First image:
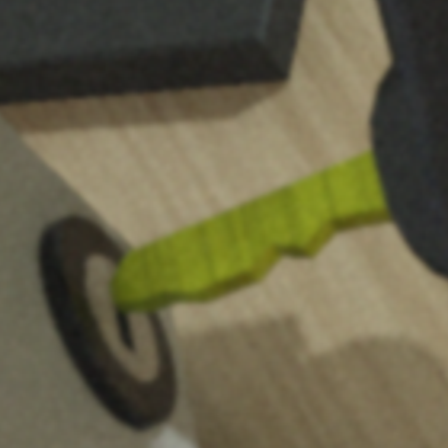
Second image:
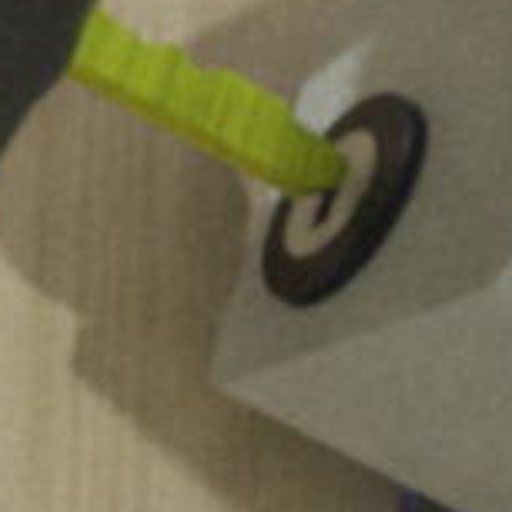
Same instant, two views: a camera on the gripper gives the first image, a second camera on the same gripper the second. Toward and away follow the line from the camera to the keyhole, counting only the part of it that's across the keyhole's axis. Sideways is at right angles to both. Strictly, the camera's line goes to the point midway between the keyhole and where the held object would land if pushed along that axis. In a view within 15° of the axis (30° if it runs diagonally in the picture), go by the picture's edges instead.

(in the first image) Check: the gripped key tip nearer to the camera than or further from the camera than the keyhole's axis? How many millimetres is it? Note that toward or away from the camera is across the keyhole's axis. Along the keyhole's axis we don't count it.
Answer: nearer, 2.5 mm
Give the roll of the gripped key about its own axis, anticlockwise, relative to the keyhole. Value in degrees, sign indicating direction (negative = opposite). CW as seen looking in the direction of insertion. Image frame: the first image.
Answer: 3.5
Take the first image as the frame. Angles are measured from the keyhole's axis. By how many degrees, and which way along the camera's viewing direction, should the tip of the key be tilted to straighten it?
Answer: 2.1° away from the camera
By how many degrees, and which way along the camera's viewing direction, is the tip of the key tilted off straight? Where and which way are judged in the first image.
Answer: 2.1° toward the camera
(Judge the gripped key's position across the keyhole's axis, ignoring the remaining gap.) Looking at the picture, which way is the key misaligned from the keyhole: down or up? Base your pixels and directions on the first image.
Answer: Up
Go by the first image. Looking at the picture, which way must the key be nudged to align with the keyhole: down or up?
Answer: Down
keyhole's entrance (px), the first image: [122, 318]
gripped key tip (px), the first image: [116, 298]
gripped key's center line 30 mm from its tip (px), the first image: [405, 179]
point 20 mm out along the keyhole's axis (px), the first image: [303, 237]
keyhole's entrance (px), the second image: [329, 194]
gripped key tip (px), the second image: [338, 177]
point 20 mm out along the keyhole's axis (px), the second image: [153, 92]
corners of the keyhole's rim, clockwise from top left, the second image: [330, 166], [349, 156], [328, 222], [309, 232]
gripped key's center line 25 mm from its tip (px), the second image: [106, 50]
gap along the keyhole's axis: 1.2 mm
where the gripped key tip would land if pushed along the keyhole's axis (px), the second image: [349, 183]
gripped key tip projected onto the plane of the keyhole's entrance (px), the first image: [105, 303]
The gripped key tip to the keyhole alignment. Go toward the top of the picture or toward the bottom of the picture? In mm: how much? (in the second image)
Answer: down, 1.7 mm
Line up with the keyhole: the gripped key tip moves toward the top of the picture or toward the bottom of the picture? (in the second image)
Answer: down
